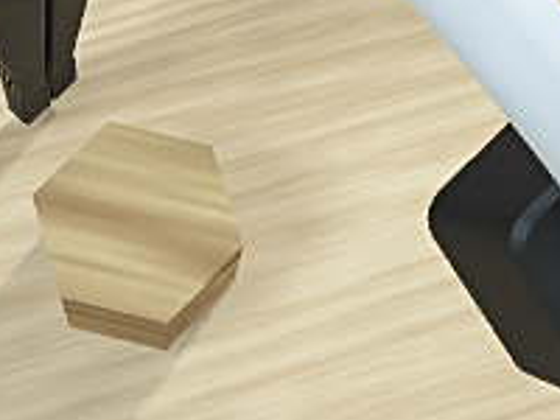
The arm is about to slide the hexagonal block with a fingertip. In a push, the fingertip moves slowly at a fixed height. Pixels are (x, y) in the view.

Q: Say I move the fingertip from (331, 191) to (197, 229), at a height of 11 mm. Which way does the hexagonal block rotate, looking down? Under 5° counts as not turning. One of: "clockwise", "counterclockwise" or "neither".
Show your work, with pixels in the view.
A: In the view, it goes mostly left.
The center of mass is at (137, 239). Projected to the push's height, it's at (137, 245).
The push's line passes through the center of mass.
Pushing left, through the center of mass, slides it with almost no turn.
Answer: neither
